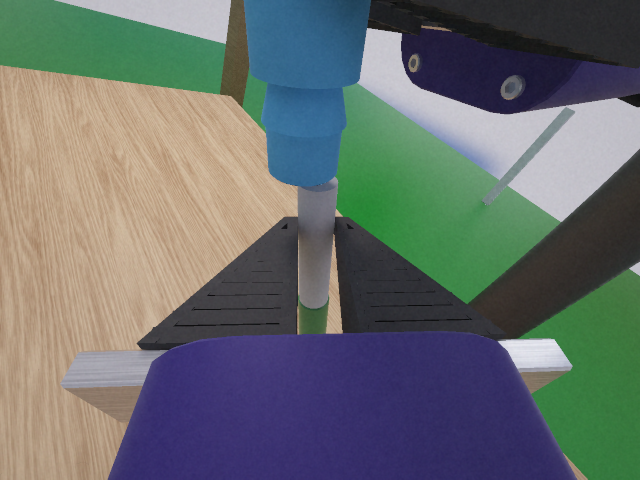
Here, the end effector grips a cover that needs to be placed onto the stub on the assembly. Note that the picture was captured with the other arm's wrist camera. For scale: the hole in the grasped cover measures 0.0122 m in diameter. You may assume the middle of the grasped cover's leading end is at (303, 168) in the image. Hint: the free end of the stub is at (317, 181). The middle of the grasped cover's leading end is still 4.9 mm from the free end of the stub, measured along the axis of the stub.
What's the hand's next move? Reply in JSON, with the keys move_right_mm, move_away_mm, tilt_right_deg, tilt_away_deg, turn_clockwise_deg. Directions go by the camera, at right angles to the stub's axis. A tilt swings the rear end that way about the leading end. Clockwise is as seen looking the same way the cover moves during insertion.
{"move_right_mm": 4.2, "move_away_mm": 2.2, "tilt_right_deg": -2, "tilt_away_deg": 2, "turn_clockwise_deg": 0}
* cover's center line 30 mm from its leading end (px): (306, 32)
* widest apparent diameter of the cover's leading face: 68 px
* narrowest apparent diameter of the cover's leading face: 34 px
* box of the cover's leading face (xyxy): [268, 153, 337, 187]
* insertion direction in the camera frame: [-0.03, 0.76, 0.64]
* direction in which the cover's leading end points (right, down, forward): [-0.06, 0.74, 0.67]
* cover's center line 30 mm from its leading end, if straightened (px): (302, 31)
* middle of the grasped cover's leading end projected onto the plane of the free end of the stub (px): (303, 184)
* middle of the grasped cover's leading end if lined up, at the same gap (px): (318, 165)
